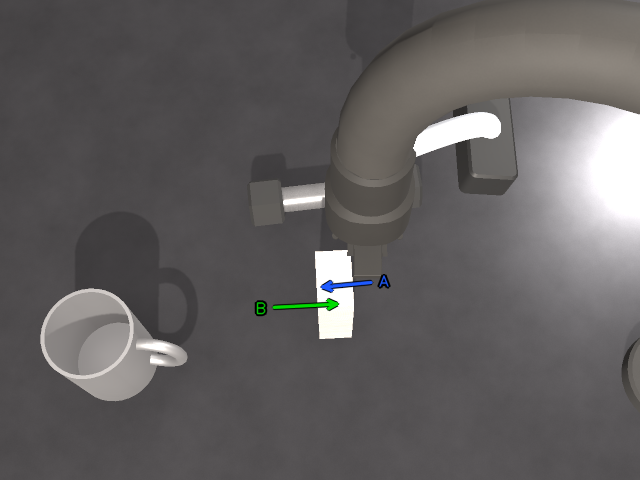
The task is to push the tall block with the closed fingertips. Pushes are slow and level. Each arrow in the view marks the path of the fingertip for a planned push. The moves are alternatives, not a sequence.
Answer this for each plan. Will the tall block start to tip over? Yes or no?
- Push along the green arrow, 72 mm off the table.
Yes
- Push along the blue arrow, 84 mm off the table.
Yes
